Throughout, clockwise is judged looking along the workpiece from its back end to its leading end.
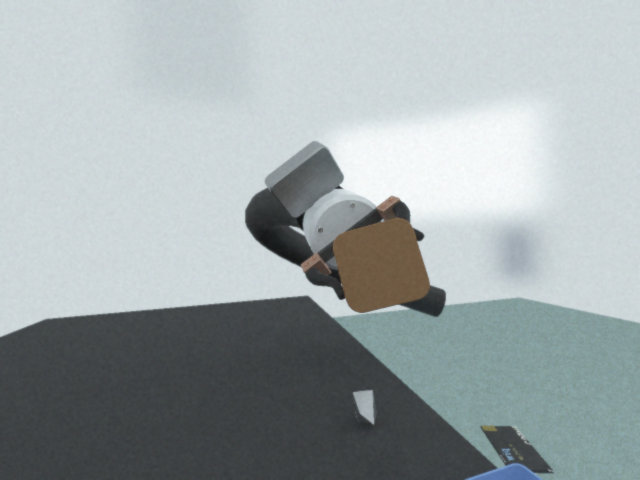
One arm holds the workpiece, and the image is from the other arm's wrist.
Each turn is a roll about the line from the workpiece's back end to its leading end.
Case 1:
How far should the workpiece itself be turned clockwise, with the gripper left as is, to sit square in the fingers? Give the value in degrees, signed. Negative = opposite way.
23
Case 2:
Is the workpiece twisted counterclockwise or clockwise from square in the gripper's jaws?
counterclockwise
